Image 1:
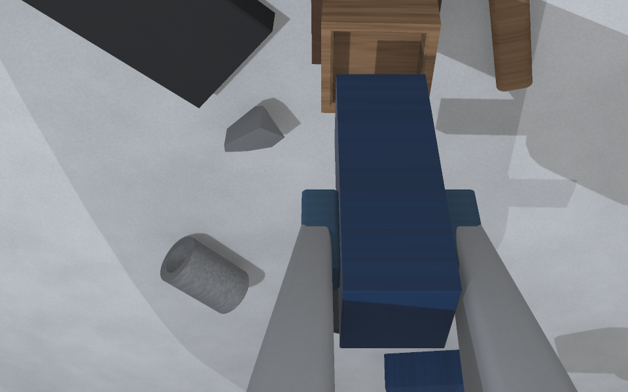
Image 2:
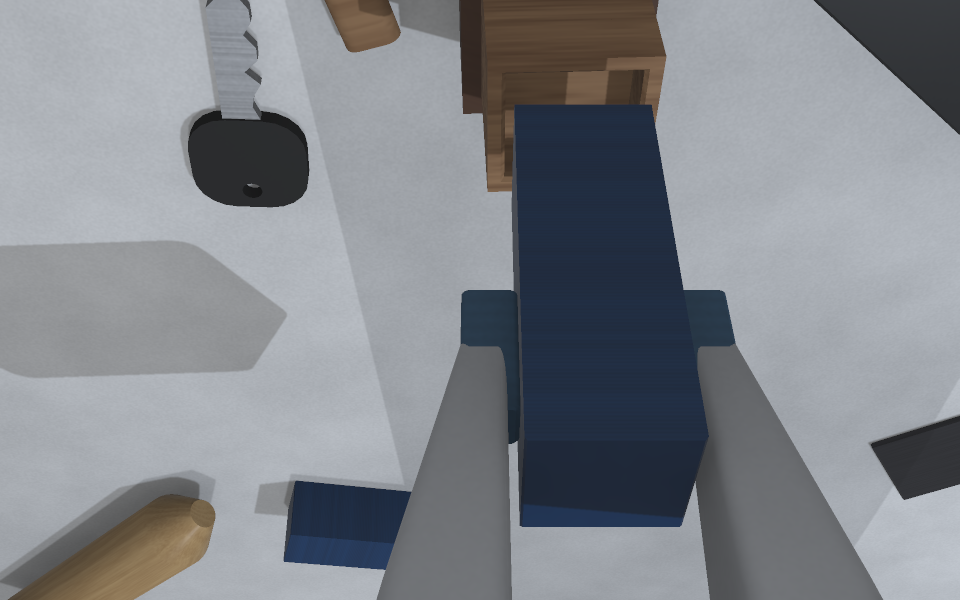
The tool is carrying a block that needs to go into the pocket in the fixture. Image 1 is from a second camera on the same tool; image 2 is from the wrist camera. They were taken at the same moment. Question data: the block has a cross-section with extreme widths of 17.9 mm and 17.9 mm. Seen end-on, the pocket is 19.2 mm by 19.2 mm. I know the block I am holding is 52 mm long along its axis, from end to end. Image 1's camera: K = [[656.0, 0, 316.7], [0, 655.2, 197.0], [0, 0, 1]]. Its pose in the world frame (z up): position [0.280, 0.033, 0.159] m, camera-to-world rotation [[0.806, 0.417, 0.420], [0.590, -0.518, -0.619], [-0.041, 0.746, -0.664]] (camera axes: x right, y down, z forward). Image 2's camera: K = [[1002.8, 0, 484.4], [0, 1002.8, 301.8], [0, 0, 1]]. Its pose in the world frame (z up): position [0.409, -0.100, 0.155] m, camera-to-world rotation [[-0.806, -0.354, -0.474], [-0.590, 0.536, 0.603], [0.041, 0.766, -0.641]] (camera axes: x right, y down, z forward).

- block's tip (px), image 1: [377, 106]
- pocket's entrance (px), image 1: [377, 71]
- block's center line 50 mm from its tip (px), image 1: [396, 312]
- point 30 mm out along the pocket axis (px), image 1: [380, 170]
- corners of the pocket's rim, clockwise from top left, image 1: [333, 33], [426, 35], [416, 106], [332, 104]
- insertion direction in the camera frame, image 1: [0.04, -0.75, 0.66]
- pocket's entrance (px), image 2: [571, 128]
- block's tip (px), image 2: [578, 155]
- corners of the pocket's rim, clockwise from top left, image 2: [506, 76], [645, 72], [630, 175], [504, 179]
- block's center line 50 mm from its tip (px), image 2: [607, 471]
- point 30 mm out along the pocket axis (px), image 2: [594, 284]
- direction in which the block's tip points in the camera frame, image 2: [0.00, -0.76, 0.65]
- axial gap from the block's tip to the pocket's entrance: 8.7 mm
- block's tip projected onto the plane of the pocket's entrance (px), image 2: [571, 114]
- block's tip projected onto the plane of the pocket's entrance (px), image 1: [376, 80]

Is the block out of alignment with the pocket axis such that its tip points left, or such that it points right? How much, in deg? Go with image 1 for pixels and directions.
left, 2°

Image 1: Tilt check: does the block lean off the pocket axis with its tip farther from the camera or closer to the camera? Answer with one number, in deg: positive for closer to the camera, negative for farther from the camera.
+1

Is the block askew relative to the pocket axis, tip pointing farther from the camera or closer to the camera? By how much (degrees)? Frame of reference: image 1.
closer, 1°

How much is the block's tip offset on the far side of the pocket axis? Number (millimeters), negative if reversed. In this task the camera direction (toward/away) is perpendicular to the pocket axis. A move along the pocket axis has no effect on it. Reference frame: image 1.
+2.6

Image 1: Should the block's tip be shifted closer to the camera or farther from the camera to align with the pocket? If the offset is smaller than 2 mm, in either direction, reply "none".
closer

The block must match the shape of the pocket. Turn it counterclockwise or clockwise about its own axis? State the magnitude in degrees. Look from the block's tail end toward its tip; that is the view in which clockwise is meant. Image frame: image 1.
0°

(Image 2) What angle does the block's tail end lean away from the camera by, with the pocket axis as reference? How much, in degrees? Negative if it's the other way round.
-1
